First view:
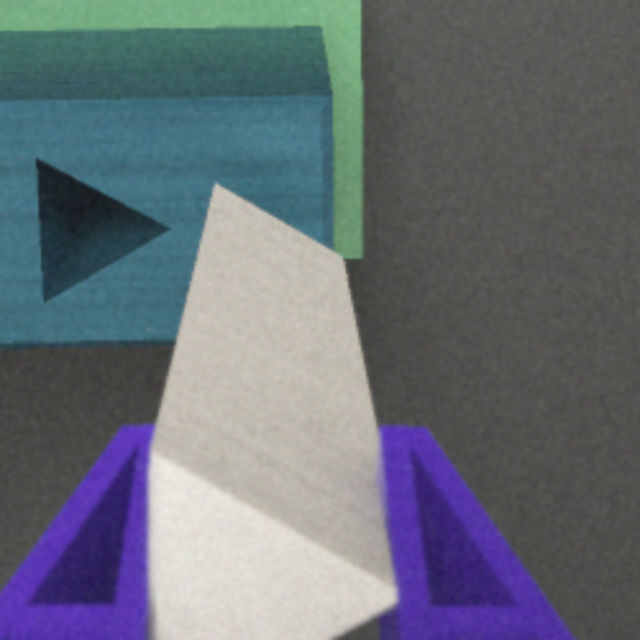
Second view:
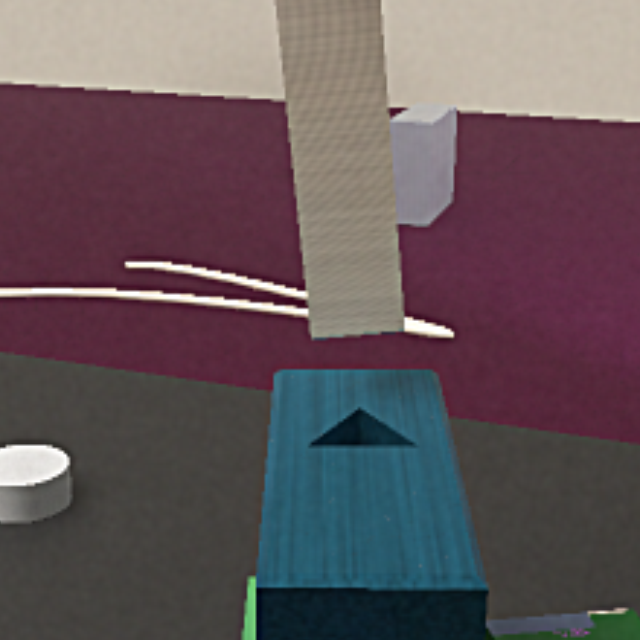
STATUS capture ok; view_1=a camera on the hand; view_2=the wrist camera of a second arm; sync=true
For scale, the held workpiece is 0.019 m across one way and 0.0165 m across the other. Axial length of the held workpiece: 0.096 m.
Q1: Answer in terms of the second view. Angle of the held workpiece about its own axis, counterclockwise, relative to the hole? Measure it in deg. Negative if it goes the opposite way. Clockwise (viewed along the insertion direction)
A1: -2
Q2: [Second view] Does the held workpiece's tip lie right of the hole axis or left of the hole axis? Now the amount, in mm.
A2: Left, 1.2 mm
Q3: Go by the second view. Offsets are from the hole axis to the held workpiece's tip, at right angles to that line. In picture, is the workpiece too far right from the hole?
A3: No
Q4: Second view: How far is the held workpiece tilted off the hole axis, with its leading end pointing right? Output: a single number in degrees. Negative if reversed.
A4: 6
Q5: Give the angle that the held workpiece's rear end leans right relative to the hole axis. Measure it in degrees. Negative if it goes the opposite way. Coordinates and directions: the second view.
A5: -6
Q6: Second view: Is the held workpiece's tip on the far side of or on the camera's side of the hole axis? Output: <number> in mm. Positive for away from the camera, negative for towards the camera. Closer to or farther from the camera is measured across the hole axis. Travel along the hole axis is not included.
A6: 24.1
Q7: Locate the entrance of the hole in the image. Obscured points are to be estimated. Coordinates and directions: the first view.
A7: (83, 230)
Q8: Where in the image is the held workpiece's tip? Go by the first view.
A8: (257, 255)
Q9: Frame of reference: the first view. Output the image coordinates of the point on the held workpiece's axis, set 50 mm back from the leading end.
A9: (250, 374)
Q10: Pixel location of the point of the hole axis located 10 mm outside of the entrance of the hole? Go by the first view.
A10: (73, 254)
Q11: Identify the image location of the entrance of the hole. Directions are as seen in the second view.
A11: (361, 432)
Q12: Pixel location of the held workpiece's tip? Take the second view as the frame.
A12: (357, 327)
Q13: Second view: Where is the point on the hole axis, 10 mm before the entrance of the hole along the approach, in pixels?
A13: (362, 384)
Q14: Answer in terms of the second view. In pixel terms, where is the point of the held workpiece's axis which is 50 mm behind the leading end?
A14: (335, 79)
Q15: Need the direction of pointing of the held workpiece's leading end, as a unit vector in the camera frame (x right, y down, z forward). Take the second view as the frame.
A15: [0.11, 0.91, 0.40]
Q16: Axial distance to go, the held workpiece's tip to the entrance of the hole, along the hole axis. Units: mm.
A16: 12.9 mm
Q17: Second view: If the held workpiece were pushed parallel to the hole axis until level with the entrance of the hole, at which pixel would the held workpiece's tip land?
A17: (356, 385)
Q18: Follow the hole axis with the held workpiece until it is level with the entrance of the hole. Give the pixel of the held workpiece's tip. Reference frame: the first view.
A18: (258, 225)
